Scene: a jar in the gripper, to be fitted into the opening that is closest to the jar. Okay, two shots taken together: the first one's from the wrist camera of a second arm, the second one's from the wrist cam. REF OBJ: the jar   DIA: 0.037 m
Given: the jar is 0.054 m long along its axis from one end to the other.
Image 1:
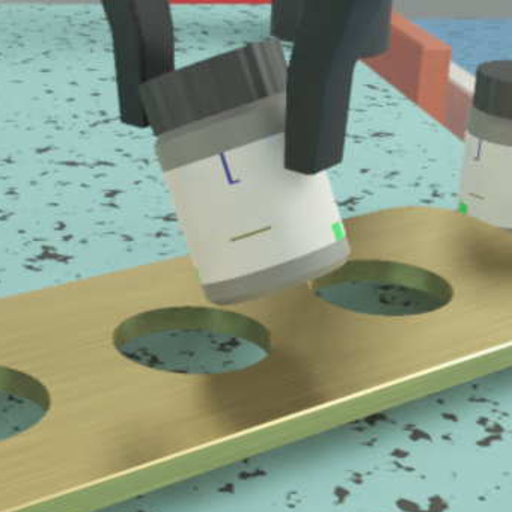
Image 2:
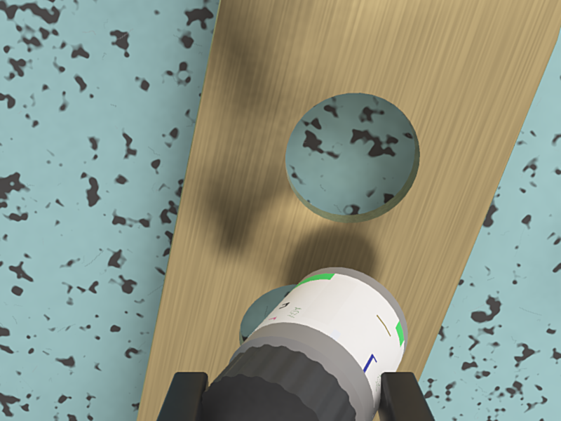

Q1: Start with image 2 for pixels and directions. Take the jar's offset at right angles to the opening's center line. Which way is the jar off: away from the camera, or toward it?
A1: toward

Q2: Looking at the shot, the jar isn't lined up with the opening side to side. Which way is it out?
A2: Right

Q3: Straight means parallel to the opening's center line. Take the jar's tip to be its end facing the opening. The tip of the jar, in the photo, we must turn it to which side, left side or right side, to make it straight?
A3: left

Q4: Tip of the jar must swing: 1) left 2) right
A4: 1

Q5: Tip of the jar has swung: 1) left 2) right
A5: 2
